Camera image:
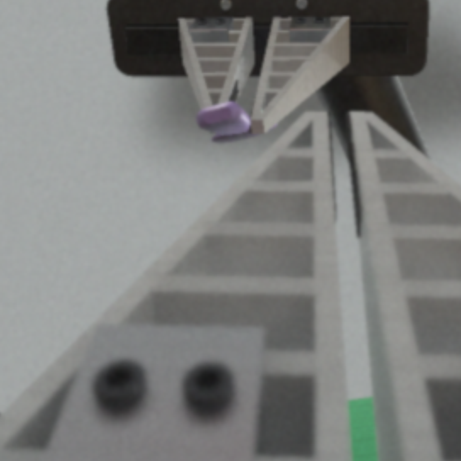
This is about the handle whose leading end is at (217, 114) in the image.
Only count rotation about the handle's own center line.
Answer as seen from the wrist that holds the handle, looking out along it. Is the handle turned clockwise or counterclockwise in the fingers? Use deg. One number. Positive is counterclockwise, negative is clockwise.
-16
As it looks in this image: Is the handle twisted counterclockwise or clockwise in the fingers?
Counterclockwise
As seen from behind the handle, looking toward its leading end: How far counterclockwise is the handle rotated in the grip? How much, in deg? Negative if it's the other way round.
-16
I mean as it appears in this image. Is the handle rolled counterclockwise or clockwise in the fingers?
Counterclockwise
